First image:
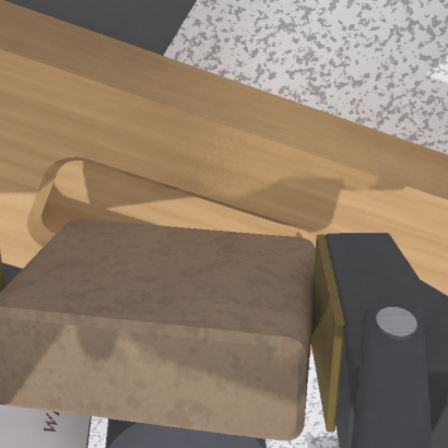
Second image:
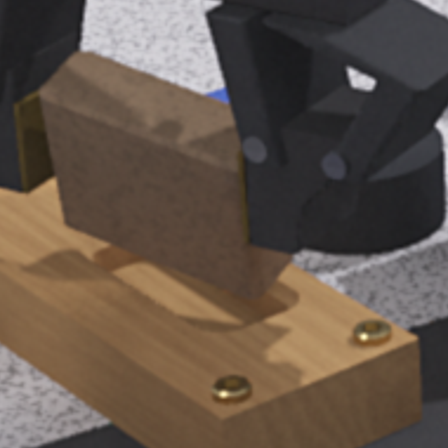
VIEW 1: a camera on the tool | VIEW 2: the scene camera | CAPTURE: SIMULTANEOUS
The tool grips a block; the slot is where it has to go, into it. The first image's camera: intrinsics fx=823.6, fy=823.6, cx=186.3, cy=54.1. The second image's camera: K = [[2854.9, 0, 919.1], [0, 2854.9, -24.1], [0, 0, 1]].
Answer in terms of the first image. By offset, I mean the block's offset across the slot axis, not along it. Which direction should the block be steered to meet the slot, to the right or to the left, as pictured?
It should be steered to the left.

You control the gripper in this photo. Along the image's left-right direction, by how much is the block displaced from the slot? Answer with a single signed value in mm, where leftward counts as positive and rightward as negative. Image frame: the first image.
-2.3 mm

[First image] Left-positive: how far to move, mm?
2.3 mm

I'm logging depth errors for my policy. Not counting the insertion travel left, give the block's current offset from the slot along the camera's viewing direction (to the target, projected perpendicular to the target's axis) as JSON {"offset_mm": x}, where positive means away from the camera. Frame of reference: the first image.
{"offset_mm": 1.0}

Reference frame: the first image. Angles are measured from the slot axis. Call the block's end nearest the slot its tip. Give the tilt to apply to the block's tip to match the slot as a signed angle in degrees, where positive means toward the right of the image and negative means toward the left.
-11°

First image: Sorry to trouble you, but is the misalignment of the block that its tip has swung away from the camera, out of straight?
Yes

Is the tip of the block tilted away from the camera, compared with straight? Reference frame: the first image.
Yes

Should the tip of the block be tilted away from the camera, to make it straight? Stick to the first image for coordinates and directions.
No

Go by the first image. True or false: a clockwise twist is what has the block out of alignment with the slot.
False

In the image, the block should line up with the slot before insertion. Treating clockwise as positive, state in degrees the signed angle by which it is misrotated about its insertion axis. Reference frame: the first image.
-22°

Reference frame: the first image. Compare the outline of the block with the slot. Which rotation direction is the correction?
Clockwise
